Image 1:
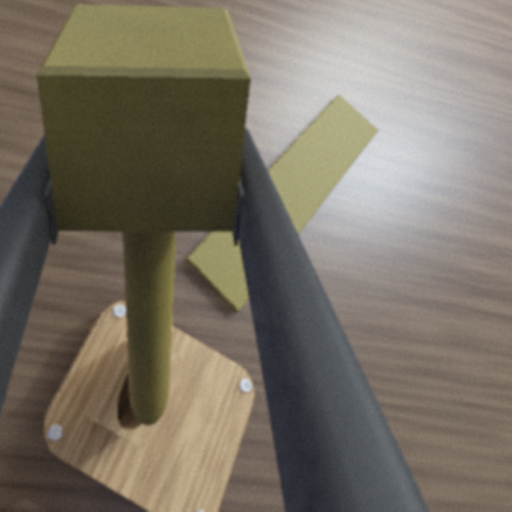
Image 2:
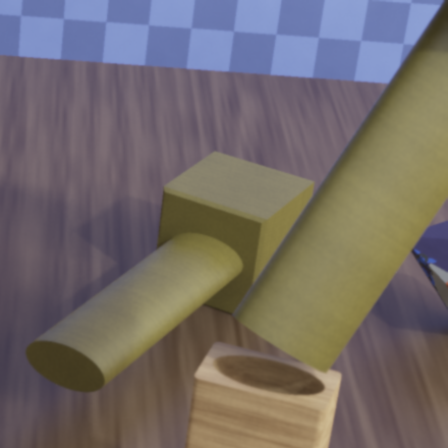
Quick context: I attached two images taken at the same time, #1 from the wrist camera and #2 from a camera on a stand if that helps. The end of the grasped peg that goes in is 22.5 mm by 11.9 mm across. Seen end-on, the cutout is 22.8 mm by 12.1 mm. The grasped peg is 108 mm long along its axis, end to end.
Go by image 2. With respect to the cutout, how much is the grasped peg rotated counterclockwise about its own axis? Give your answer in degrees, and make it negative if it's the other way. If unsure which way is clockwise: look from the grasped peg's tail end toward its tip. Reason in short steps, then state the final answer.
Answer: Across its tip, its midline runs from [233, 316] to [325, 371]
Matched to the cutout, that would run from [232, 312] to [327, 376]
So it's rolled about 23° counterclockwise
Answer: 23
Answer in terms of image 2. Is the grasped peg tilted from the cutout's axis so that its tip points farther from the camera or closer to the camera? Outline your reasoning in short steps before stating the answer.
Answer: If it were straight, the grasped peg would be seen about 60° from end-on
It's seen about 83° from end-on
Its tail end leans 83 - 60 = 23° farther from the camera, so its tip points closer to the camera
Answer: Closer
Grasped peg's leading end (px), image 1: [149, 384]
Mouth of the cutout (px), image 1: [142, 388]
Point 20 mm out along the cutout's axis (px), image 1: [157, 388]
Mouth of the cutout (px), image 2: [268, 375]
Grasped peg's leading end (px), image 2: [279, 344]
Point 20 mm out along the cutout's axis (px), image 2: [282, 286]
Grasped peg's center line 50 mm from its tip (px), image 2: [427, 127]
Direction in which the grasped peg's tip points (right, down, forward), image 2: [-0.53, 0.83, 0.18]
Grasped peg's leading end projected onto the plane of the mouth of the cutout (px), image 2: [274, 376]
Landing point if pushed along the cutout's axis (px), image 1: [144, 384]
